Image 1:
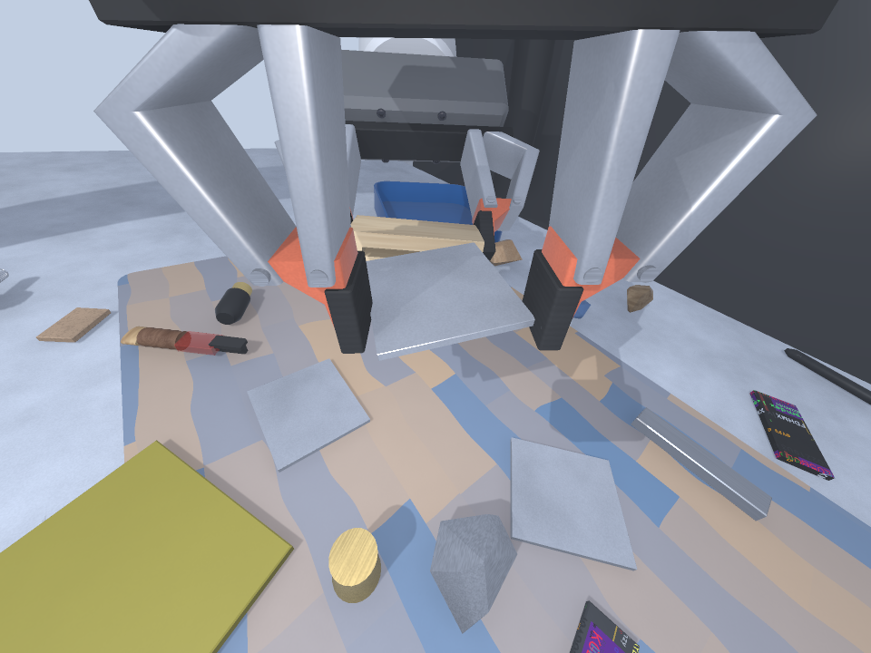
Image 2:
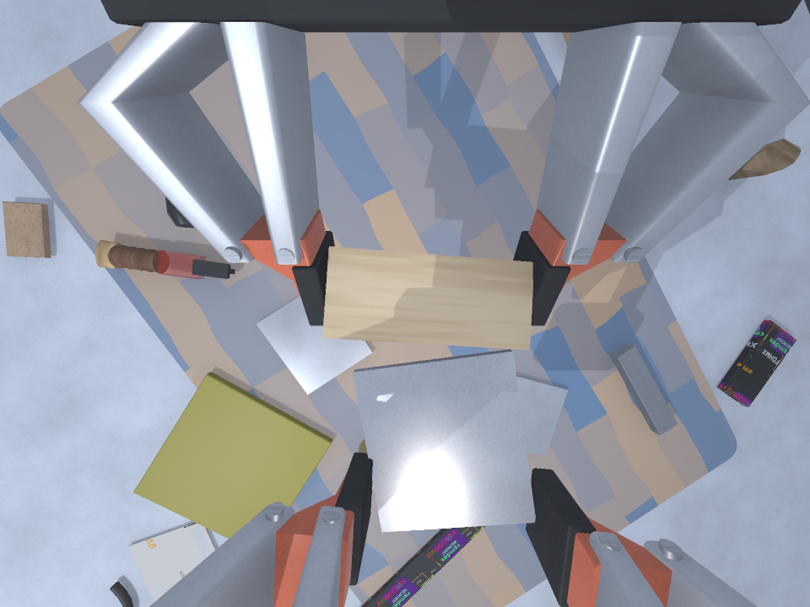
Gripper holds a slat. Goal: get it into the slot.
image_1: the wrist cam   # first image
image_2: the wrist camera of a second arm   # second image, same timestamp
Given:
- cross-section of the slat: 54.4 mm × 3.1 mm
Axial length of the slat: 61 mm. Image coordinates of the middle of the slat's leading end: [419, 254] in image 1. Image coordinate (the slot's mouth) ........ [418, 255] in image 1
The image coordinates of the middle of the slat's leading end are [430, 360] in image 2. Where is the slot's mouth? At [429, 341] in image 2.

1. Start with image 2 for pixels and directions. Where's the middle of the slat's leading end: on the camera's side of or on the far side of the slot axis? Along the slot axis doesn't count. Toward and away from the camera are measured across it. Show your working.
Image 2: leading end at [430, 360], slot at [429, 341]
Image 1: leading end at [419, 254], slot at [418, 255]
Let g be the gap along the axis, d the offset away from image 2's camera, and s the offset to the right in image 2
s ≈ 0.8 mm
In image 2 it looks 6.6 mm out along the axis: 0.99 g - 0.1 d = 6.6
In image 1 it looks -0.6 mm out along the axis: 0.36 g + 0.93 d - 0.11 s = -0.6
Solving: g = 6.4 mm, d = -3.0 mm
Final answer: Camera's side
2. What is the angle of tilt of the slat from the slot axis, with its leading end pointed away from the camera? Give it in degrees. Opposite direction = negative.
-7
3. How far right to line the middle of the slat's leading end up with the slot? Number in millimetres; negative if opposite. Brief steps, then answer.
Leading end at [430, 360], slot at [429, 341]
Gap along the axis ≈ 6.3 mm
Pushed straight in, it lands at [431, 342]
Its miss has a component of 2.4 px right
Scale that way ≈ 2.89 px/mm
Offset = 2.4 / 2.89 = 0.8 mm
Final answer: -0.8
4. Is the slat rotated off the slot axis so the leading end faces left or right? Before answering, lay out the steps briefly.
Leading end at [430, 360]
50 mm back along its center line: [451, 496]
If it were straight, that would be at [420, 509]
The difference has a component of 31.3 px right
At about 2.92 px/mm, that's 31.3 / 2.92 = 10.7 mm
Its tail end leans asin(10.7 / 50) = 12° that way, so its leading end points left
Final answer: Left
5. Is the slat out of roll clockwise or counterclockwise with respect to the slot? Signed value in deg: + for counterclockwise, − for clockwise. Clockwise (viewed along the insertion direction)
+9
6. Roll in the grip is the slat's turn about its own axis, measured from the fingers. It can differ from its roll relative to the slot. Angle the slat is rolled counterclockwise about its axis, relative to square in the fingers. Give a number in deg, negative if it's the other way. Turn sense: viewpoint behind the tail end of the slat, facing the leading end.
+3
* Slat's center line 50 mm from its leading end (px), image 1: [450, 319]
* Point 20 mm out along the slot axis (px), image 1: [418, 272]
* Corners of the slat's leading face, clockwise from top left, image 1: [361, 261], [474, 242], [473, 248], [363, 267]
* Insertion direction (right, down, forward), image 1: [-0.04, -0.57, 0.82]
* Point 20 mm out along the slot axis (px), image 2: [425, 398]
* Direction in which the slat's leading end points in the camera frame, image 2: [-0.16, -0.98, -0.08]
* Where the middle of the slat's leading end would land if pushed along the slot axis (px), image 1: [420, 249]
